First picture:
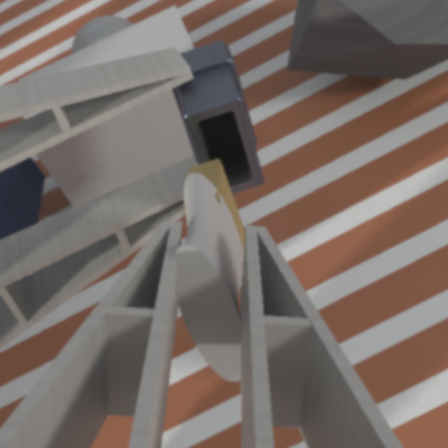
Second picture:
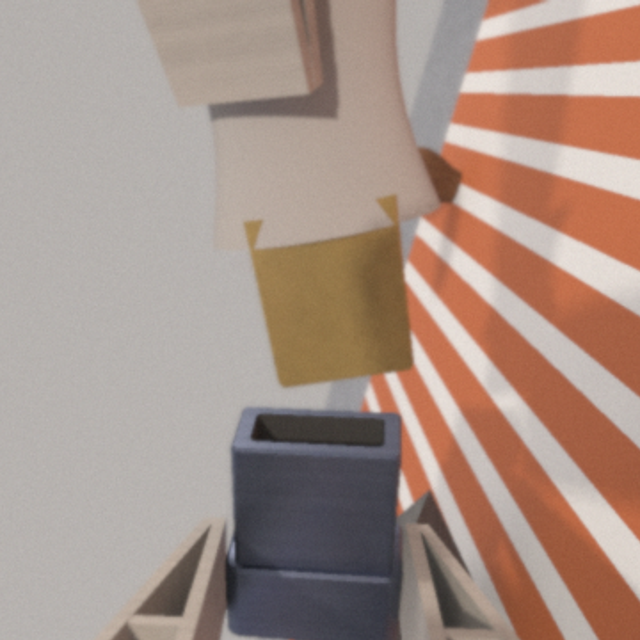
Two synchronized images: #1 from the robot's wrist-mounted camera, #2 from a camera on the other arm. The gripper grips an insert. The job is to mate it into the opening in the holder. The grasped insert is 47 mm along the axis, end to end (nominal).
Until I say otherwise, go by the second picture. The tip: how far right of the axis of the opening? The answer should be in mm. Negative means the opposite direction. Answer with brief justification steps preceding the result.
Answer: Tip at [346, 366], opening at [318, 429]
Gap along the axis ≈ 11.3 mm
Pushed straight in, it lands at [342, 447]
Its miss has a component of 24.8 px right
Scale that way ≈ 7.62 px/mm
Offset = 24.8 / 7.62 = 3.3 mm
So: +3.3

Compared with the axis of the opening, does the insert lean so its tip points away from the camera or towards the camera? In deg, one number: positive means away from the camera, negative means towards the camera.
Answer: +5

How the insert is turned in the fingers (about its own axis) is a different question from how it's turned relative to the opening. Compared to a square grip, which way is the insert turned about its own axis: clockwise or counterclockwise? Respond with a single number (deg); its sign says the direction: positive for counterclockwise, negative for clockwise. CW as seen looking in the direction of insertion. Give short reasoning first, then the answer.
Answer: Across its tip, its midline runs from [283, 375] to [410, 356]
Square in the fingers, that would run from [289, 363] to [406, 369]
So it's rolled about 22° counterclockwise
So: +22

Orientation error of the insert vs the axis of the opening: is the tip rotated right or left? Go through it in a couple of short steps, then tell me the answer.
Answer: Tip at [346, 366]
20 mm back along its center line: [320, 203]
If it were straight, that would be at [353, 195]
The difference has a component of 33.2 px left
At about 9.25 px/mm, that's 33.2 / 9.25 = 3.6 mm
Its tail end leans asin(3.6 / 20) = 10° that way, so its tip points right
So: right

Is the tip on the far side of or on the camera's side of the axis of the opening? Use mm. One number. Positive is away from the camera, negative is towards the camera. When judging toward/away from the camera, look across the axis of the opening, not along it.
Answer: -4.7
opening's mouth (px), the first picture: [226, 151]
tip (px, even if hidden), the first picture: [216, 197]
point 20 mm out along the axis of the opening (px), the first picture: [239, 198]
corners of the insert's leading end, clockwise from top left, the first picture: [189, 168], [219, 158], [242, 224], [214, 233]
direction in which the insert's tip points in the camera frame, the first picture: [0.07, -0.43, 0.90]
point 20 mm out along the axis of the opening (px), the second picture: [322, 282]
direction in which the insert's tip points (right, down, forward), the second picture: [0.21, 0.76, 0.62]
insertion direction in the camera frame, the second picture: [0.02, 0.82, 0.57]
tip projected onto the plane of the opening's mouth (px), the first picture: [210, 170]
